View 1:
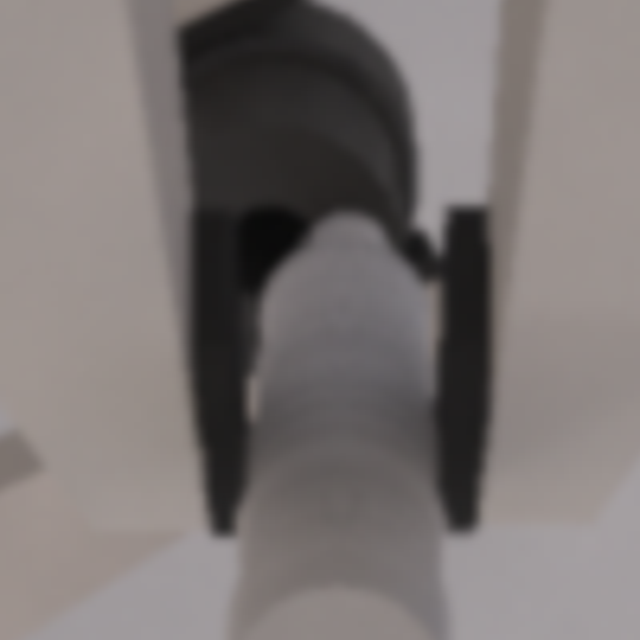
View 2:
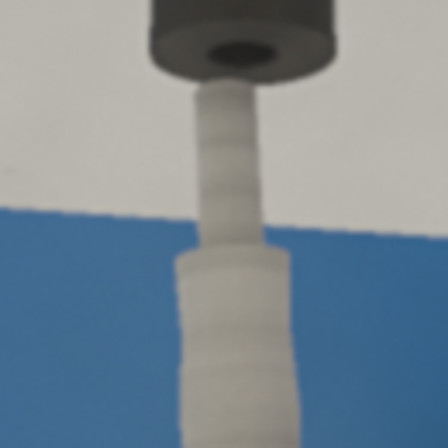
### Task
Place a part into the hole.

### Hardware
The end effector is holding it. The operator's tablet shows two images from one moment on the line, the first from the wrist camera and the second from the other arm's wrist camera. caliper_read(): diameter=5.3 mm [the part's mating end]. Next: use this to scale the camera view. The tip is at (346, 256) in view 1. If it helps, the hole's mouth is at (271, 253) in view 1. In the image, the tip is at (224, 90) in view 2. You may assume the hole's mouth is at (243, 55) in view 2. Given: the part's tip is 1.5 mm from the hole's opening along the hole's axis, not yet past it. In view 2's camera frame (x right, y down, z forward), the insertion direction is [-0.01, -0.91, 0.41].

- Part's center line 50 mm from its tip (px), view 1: (341, 528)
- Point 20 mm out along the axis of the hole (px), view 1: (266, 358)
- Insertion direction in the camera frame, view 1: [0.00, -0.43, 0.90]
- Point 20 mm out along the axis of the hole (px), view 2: (244, 294)
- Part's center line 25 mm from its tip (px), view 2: (238, 389)
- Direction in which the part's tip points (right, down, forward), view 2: [-0.05, -0.92, 0.40]
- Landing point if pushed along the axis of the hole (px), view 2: (224, 73)
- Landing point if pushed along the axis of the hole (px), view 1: (346, 249)
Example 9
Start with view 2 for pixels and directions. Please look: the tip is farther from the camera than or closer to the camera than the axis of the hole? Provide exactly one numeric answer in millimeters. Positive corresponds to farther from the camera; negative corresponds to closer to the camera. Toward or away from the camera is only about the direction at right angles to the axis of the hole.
+4.2
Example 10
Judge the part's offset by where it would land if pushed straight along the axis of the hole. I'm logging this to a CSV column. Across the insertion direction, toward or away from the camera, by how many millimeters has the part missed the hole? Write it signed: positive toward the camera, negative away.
-4.2
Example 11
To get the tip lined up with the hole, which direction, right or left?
Right
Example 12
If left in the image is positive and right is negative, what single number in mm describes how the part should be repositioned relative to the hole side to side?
-1.5 mm
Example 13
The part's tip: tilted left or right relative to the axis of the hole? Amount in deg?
Left, 2 deg
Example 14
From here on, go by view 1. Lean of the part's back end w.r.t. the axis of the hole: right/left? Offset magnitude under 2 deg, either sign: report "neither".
neither
